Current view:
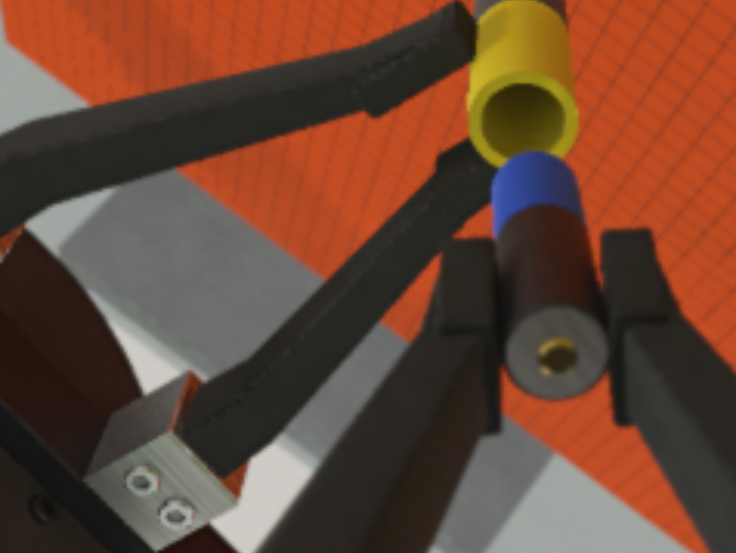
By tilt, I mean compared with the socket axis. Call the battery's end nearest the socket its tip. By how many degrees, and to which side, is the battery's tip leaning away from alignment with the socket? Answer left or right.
2 degrees, left
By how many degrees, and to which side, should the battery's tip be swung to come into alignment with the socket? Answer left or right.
2 degrees, right
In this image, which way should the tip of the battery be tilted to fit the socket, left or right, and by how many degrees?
Right, 2 degrees
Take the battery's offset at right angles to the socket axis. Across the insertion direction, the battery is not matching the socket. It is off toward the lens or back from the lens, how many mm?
Back from the lens, 1 mm.
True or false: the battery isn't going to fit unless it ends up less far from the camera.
True
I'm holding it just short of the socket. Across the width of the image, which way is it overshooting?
To the right.
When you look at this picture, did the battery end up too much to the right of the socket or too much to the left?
right
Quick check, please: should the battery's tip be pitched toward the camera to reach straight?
Yes
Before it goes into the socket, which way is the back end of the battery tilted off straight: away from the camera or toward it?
The back end is tilted 6° toward the camera.
